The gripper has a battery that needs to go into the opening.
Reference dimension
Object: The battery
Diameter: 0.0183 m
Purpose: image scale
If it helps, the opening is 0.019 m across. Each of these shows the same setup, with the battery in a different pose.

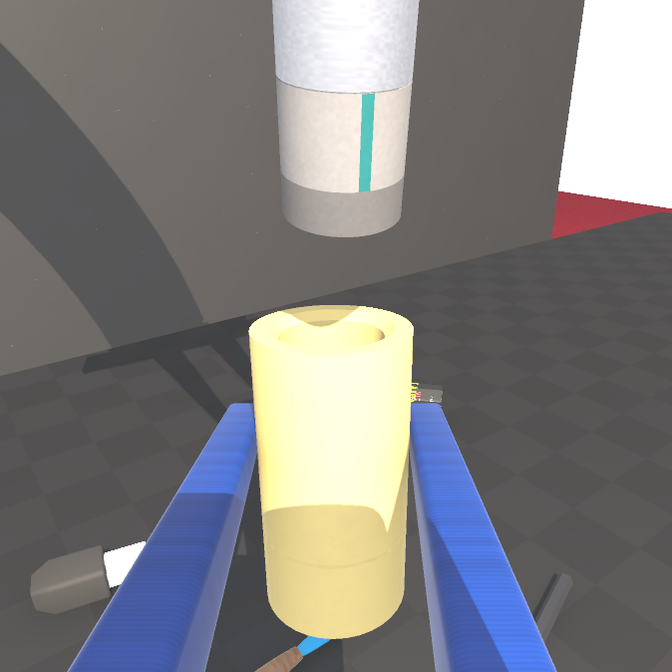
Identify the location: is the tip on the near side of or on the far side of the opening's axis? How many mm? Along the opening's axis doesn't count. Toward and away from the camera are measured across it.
near side, 5.7 mm
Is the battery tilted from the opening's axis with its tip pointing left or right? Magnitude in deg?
left, 1°
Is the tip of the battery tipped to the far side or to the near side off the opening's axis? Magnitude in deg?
far side, 18°
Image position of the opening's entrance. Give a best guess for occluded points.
(331, 326)
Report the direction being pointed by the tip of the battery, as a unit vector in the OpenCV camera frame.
[-0.04, 0.78, 0.62]

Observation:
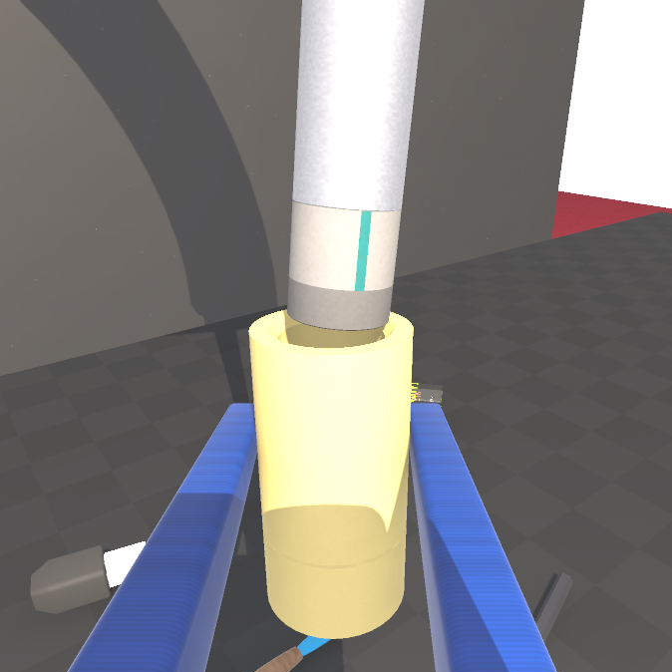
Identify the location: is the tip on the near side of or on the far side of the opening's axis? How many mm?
far side, 1.7 mm
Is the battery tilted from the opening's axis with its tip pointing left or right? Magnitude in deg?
left, 5°
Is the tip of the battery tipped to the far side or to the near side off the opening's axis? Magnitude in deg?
near side, 1°
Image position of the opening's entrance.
(331, 326)
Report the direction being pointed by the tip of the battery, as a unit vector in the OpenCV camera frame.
[-0.09, 0.94, 0.34]

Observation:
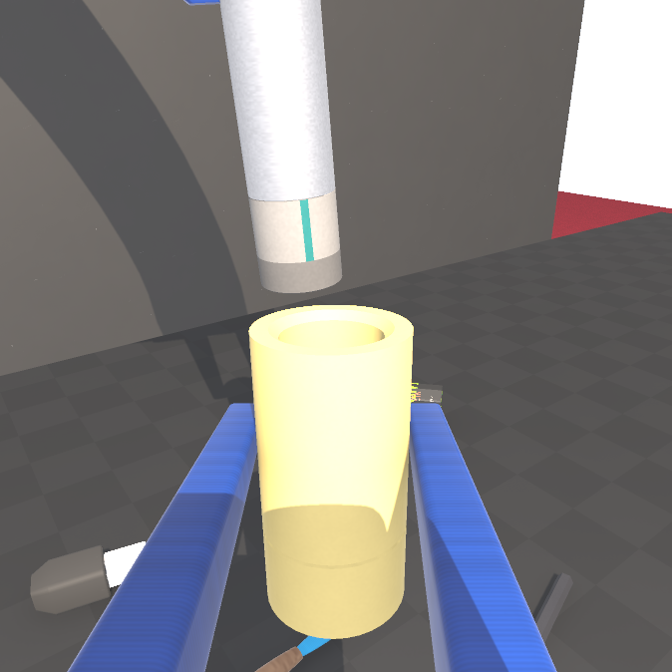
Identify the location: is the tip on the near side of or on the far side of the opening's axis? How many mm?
far side, 31.3 mm
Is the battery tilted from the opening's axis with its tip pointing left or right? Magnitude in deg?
right, 4°
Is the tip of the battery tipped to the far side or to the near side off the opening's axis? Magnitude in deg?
far side, 6°
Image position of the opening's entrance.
(331, 326)
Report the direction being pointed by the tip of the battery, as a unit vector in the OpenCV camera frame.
[0.06, 0.89, 0.46]
